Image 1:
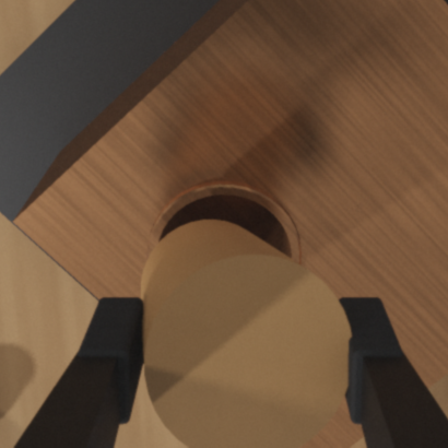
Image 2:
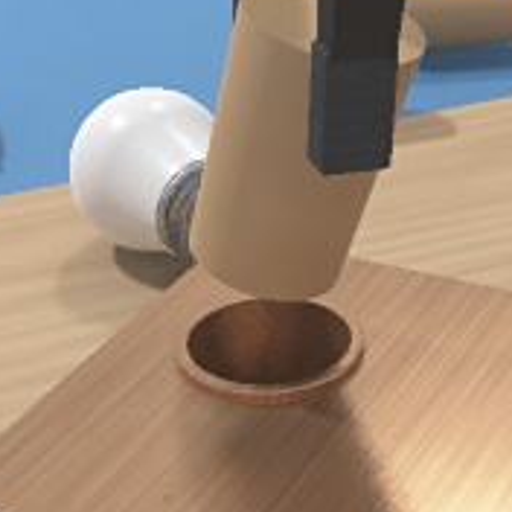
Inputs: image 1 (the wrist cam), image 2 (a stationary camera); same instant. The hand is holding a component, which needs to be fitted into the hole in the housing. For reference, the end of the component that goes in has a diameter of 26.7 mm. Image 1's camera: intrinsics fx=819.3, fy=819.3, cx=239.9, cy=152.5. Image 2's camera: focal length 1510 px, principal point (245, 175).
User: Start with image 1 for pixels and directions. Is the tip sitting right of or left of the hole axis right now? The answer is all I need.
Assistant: left
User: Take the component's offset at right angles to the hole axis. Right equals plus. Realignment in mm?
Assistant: 3 mm
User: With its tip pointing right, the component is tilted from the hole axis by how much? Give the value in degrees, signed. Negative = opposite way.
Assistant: -9
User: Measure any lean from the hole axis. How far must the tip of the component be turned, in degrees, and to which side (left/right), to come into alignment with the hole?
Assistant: 9 degrees, right
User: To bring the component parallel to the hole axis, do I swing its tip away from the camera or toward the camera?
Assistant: toward
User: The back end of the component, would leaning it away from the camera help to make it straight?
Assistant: Yes
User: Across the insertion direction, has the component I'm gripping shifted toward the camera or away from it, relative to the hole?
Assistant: It has shifted toward the camera.
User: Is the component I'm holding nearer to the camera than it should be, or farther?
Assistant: It's nearer than it should be.
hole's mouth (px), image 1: (224, 257)
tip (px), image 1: (208, 286)
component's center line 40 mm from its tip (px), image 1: (247, 353)
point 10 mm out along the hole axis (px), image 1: (223, 280)
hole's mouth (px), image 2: (268, 339)
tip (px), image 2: (264, 254)
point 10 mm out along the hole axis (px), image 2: (265, 285)
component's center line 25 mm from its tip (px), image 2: (303, 121)
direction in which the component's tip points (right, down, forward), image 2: [-0.23, 0.84, 0.49]
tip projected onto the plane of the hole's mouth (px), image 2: (269, 330)
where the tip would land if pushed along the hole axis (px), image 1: (211, 253)
